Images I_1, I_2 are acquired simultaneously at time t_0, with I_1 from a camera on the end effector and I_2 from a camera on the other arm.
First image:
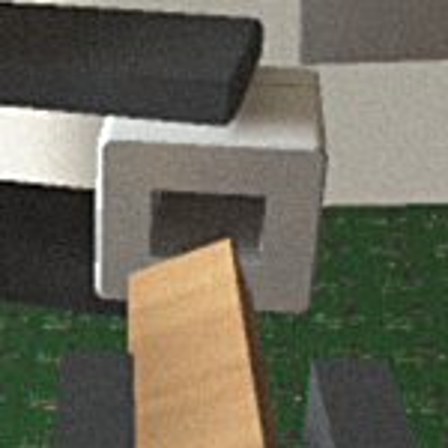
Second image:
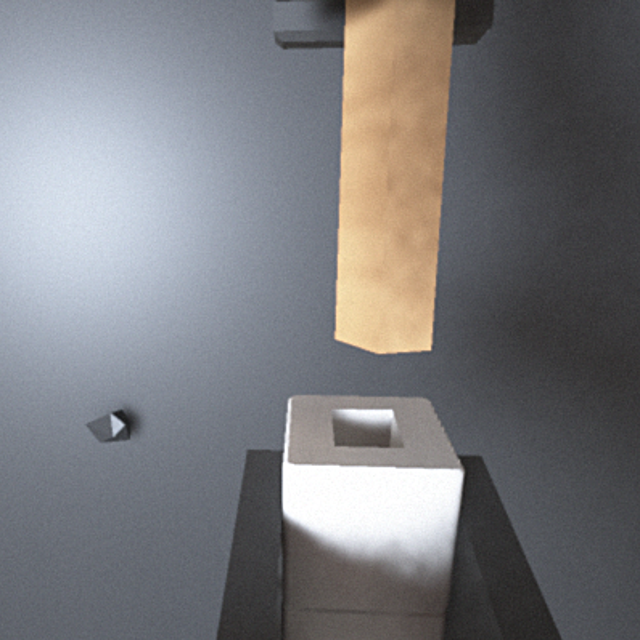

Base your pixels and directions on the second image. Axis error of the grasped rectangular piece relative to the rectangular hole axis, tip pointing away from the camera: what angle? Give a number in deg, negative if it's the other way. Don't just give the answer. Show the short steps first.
Tip at [380, 344]
30 mm back along its center line: [396, 37]
If it were straight, that would be at [400, 29]
The difference has a component of 5.5 px farther from the camera
At about 1.79 px/mm, that's 5.5 / 1.79 = 3.1 mm
Its rear end leans asin(3.1 / 30) = 6° that way, so its tip points closer to the camera
So: -6
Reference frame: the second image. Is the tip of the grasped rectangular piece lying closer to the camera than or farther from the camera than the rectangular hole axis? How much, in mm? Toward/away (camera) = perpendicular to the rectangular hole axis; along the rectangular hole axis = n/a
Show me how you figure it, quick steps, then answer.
The second image: tip at [380, 344], rectangular hole at [365, 427]
The first image: tip at [190, 284], rectangular hole at [206, 227]
Let g be the gap along the axis, d the offset away from the second image's camera, and s the offset to the right in the second image
s ≈ 1.1 mm
In the second image it looks 9.1 mm out along the axis: 0.92 g + 0.38 d = 9.1
In the first image it looks -0.9 mm across the axis (right is positive): 1.0 d - 0.07 s = -0.9
Solving: g = 10.2 mm, d = -0.8 mm
So: Closer, 0.8 mm
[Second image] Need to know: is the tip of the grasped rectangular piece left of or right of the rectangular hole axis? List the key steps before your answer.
Tip at [380, 344], rectangular hole at [365, 427]
Gap along the axis ≈ 10.2 mm
Pushed straight in, it lands at [375, 430]
Its miss has a component of 10.2 px right
Scale that way ≈ 8.92 px/mm
Offset = 10.2 / 8.92 = 1.1 mm
So: Right
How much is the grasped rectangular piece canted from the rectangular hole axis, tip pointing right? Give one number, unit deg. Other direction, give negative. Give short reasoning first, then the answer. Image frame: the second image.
Tip at [380, 344]
30 mm back along its center line: [396, 37]
If it were straight, that would be at [400, 29]
The difference has a component of 4.3 px left
At about 10.87 px/mm, that's 4.3 / 10.87 = 0.4 mm
Its rear end leans asin(0.4 / 30) = 1° that way, so its tip points right
So: 1
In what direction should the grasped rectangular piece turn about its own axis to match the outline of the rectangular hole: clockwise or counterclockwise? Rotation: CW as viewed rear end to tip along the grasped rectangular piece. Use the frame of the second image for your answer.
Clockwise
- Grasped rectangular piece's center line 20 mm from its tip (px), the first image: [201, 406]
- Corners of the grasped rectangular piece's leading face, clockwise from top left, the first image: [128, 274], [229, 238], [251, 293], [152, 328]
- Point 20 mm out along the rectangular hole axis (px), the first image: [195, 328]
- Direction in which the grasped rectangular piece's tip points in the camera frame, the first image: [0.07, -0.46, 0.88]
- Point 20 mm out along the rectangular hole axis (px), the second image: [375, 251]
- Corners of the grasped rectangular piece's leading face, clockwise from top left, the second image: [335, 339], [382, 336], [430, 350], [378, 353]
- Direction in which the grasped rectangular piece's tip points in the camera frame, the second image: [0.00, 0.97, 0.25]
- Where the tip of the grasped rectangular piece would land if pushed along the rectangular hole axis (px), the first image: [196, 236]
